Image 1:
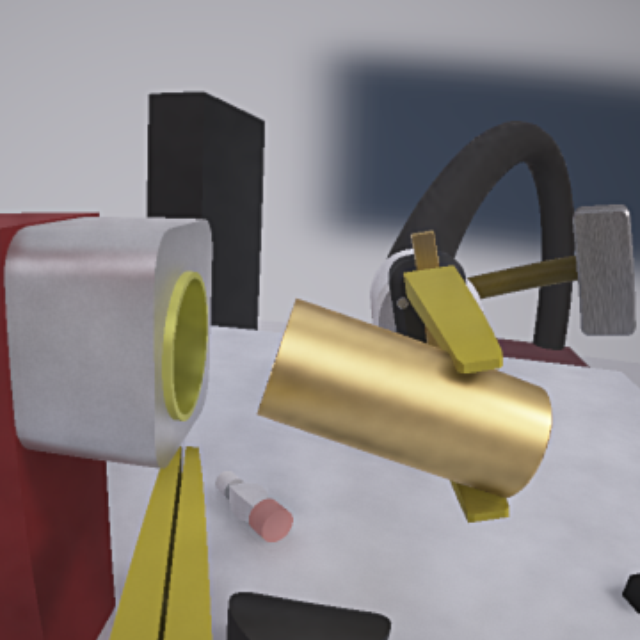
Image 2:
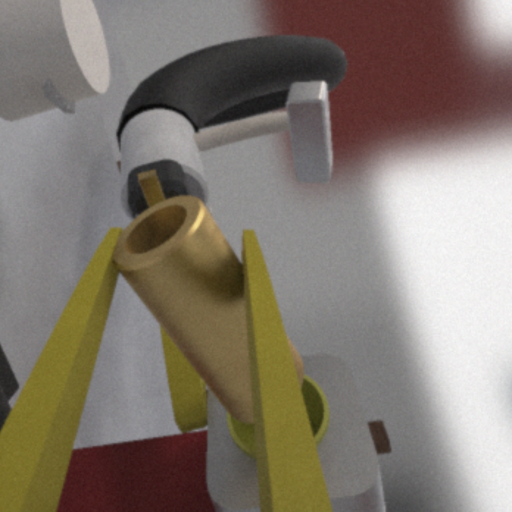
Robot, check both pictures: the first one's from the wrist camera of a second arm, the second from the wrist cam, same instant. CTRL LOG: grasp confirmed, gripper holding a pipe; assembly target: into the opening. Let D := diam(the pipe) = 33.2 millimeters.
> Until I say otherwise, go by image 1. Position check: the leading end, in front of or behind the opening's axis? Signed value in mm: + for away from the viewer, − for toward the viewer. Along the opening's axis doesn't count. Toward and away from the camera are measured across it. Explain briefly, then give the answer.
Image 1: leading end at [276, 356], opening at [191, 346]
Image 2: leading end at [261, 379], opening at [276, 410]
Let g be the gap along the axis, d the offset away from image 1's camera, and s the offset downward in image 1
s ≈ 0.7 mm
In image 1 it looks 22.9 mm out along the axis: 0.97 g + 0.23 d = 22.9
In image 2 it looks 10.8 mm out along the axis: 0.62 g - 0.72 d + 0.3 s = 10.8
Solving: g = 22.5 mm, d = 4.7 mm
Final answer: 4.7
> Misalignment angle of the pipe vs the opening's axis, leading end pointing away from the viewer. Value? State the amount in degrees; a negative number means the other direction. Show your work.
If it were straight, the pipe would be seen about 85° from end-on
It's seen about 90° from end-on
Its back end leans 90 - 85 = 5° away from the viewer, so its leading end points toward the viewer
Final answer: -5
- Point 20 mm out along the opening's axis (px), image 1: [265, 352]
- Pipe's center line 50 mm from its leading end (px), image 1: [445, 415]
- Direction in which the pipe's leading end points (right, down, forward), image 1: [-0.94, -0.32, 0.09]
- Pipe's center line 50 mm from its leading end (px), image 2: [195, 285]
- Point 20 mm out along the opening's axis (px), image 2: [267, 374]
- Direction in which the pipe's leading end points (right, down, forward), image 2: [0.48, 0.79, 0.38]
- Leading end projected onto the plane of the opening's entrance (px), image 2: [272, 420]
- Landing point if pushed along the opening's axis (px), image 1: [195, 349]
